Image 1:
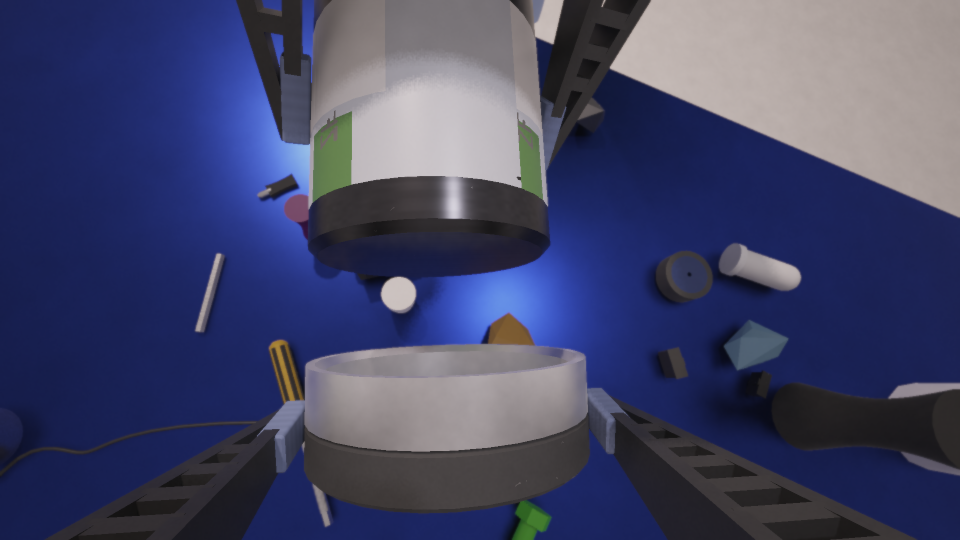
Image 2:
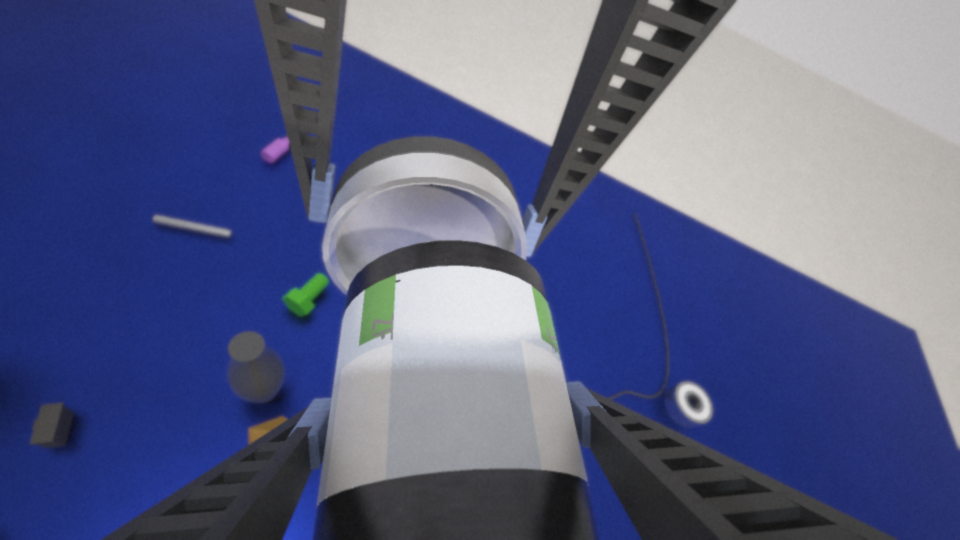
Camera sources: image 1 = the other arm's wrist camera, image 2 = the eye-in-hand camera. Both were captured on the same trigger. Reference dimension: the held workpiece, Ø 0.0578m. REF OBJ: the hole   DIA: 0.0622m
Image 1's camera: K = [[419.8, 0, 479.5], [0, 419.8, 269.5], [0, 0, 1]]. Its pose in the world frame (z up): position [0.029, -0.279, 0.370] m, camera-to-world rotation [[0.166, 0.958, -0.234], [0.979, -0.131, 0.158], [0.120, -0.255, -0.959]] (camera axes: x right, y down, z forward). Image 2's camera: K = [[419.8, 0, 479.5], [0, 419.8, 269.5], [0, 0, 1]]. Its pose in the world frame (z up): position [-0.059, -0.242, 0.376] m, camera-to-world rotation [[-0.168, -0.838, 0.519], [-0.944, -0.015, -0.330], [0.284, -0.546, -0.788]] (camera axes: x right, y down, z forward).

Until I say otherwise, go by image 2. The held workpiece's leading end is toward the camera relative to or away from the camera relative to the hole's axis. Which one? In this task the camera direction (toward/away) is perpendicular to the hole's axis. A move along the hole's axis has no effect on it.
Toward
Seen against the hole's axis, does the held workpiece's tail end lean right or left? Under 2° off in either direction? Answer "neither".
neither
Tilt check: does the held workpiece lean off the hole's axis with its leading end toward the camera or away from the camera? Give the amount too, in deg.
Toward, 5°
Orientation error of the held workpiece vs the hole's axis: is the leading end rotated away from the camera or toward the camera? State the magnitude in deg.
Toward, 5°
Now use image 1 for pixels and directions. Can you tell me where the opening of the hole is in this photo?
(448,355)
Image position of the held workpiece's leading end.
(433,260)
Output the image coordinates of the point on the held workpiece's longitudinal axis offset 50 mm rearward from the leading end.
(428,76)
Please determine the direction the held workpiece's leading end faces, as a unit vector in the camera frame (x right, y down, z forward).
[0.04, 0.98, -0.17]
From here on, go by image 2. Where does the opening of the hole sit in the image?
(428,261)
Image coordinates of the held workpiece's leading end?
(447,300)
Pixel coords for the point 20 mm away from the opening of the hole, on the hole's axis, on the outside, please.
(428,306)
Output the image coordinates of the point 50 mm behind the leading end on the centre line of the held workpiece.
(455,484)
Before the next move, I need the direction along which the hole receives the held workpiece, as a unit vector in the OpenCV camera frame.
[-0.10, -0.73, 0.68]
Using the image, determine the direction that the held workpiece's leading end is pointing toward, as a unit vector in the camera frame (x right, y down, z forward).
[-0.08, -0.78, 0.62]
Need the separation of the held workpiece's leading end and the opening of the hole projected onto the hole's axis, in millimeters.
24.4 mm
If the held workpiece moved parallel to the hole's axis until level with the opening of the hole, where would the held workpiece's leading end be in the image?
(444,244)
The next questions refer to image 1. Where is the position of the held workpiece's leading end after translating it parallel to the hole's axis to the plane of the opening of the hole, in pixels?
(434,360)
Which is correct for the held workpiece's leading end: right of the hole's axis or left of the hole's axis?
Left
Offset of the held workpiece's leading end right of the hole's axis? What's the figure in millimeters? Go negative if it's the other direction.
-3.6
